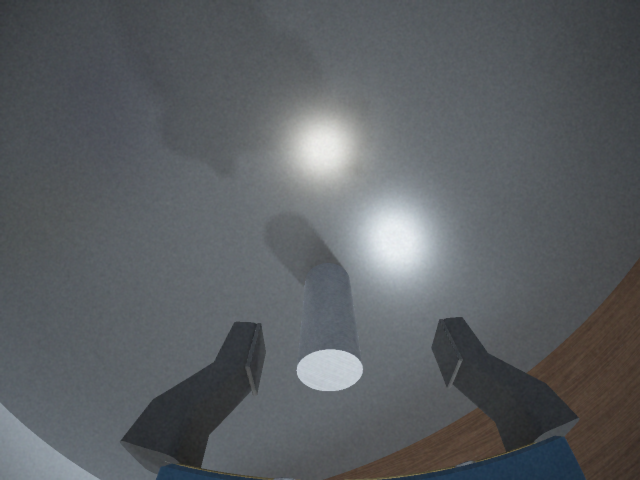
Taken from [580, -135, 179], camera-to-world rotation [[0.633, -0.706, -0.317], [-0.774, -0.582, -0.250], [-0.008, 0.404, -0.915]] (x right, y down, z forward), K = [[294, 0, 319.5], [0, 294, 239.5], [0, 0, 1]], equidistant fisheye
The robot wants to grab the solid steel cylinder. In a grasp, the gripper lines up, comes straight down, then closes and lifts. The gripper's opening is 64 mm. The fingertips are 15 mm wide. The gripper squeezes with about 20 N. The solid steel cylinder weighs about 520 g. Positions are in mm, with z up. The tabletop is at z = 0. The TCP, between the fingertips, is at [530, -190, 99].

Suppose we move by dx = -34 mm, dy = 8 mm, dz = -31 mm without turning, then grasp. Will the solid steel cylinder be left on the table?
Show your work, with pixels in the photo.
Open fingertips: [225, 324] and [353, 326]
Their height above the table: 69 mm
Way in: a finger hits the solid steel cylinder at [356, 356].
Answer: Yes
